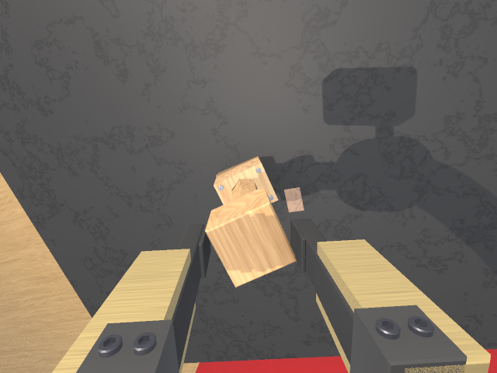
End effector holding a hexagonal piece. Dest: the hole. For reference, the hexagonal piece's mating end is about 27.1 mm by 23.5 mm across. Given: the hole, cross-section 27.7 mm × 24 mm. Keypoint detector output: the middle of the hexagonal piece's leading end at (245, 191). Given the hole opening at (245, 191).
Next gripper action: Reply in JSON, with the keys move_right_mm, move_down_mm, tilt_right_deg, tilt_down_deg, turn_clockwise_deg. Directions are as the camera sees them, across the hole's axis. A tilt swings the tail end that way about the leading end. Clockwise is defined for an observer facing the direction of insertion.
{"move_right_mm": -0.2, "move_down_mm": 0.0, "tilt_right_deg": 0, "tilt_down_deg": 0, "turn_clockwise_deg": 0}
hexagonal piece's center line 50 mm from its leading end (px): (247, 207)
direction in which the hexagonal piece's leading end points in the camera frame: [-0.03, -0.23, 0.97]

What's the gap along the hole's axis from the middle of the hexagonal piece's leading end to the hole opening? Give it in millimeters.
Hard to tell when looking along the axis: about 0 to 19 mm. A look from the side would settle it.
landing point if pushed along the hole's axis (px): (245, 191)
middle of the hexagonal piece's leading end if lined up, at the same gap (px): (245, 191)
